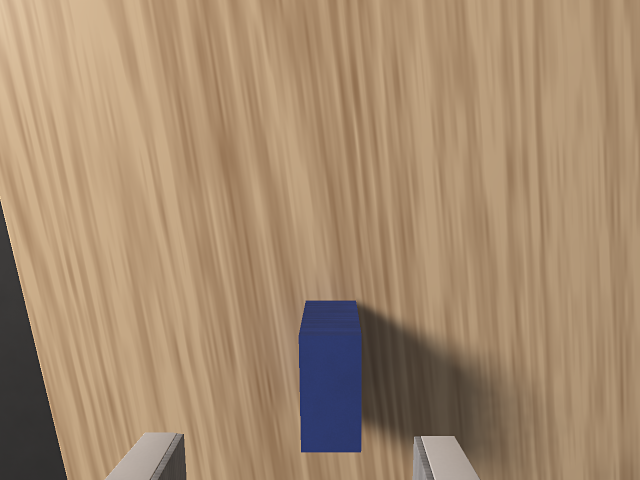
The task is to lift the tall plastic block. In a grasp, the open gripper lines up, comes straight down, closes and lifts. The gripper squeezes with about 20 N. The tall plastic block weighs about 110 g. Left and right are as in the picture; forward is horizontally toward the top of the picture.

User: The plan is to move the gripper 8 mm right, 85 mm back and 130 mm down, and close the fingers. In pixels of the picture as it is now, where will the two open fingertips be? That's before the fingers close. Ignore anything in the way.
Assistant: (276, 453) and (384, 454)

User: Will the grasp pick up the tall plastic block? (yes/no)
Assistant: no

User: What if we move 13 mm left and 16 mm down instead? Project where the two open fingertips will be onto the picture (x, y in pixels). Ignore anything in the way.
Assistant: (160, 435) and (361, 438)

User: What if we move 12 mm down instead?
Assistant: (199, 442) and (405, 445)
